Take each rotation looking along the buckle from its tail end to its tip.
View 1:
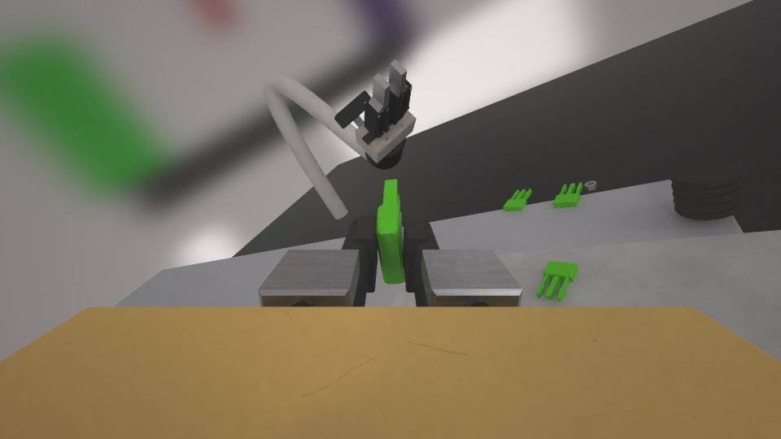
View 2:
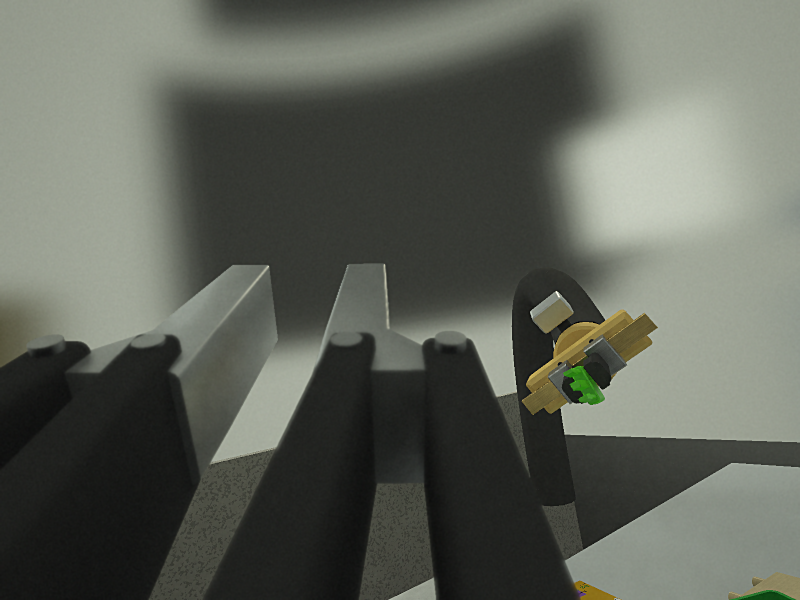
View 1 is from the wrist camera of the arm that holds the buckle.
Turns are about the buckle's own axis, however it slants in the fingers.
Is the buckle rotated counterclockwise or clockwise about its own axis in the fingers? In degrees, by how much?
6.9° counterclockwise

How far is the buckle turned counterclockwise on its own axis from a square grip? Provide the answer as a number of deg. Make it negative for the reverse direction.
6.9

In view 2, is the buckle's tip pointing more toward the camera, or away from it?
toward

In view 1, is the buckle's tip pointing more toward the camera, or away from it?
away
